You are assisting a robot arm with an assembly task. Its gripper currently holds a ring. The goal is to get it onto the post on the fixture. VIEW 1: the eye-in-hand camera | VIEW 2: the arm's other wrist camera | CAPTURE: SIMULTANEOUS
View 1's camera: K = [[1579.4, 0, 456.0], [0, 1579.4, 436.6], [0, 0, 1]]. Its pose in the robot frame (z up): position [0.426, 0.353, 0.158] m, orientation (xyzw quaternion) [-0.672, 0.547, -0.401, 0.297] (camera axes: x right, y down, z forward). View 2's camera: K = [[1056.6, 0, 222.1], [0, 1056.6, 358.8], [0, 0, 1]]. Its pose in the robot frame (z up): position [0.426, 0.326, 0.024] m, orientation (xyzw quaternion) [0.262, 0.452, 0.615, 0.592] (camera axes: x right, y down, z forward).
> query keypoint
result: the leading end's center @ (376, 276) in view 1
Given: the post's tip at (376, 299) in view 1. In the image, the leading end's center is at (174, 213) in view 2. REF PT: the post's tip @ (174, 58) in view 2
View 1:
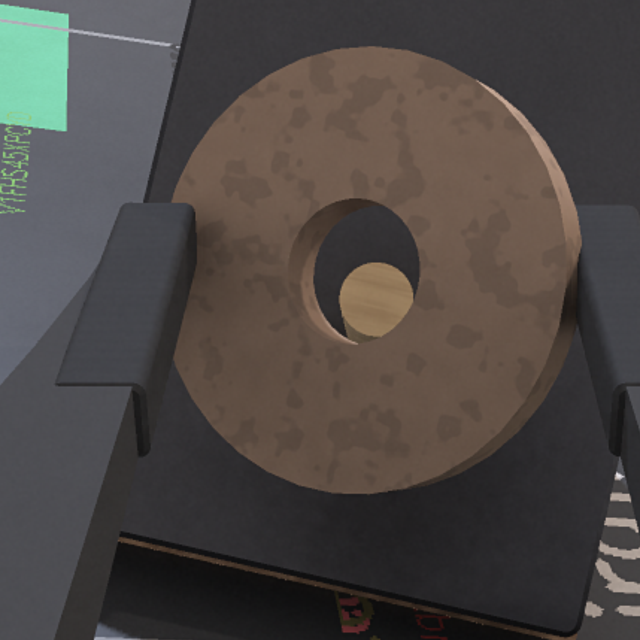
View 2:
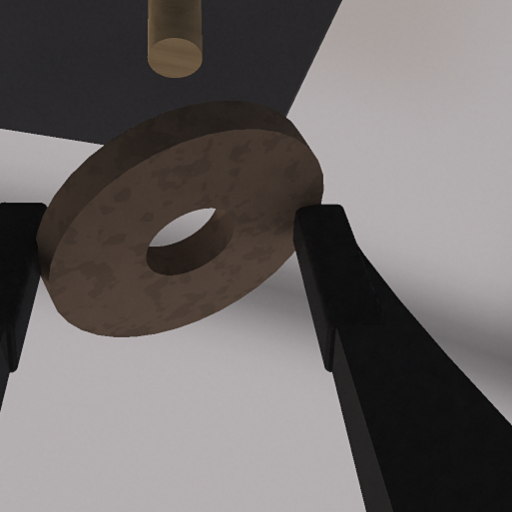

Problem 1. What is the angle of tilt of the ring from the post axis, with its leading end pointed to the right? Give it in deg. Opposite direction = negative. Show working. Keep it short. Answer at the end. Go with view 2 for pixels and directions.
Leading end at (174, 213)
10 mm back along its center line: (200, 259)
If it were straight, that would be at (174, 265)
The difference has a component of 25.2 px to the right
At about 6.31 px/mm, that's 25.2 / 6.31 = 4.0 mm
Its back end leans asin(4.0 / 10) = 24° that way, so its leading end points to the left
So: -24
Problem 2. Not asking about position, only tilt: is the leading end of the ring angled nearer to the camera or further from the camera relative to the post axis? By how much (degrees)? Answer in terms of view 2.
2° further
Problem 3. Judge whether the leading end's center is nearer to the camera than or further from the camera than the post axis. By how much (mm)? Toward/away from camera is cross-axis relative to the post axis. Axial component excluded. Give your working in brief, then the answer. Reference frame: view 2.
Leading end at (174, 213), post at (174, 58)
Gap along the axis ≈ 35.7 mm
Pushed straight on, it lands at (174, 52)
Its miss has a component of 6.2 px nearer to the camera
Scale that way ≈ 4.07 px/mm
Offset = 6.2 / 4.07 = 1.5 mm
So: 1.5 mm nearer
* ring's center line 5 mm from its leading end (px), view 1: (358, 272)
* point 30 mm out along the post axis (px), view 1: (375, 269)
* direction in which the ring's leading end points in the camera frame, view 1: [0.35, -0.02, 0.93]
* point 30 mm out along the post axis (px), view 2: (175, 191)
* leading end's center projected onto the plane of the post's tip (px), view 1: (377, 310)
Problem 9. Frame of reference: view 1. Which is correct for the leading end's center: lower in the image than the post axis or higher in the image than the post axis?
lower
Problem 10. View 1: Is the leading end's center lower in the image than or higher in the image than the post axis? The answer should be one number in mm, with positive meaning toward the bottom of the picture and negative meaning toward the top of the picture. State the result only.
1.5
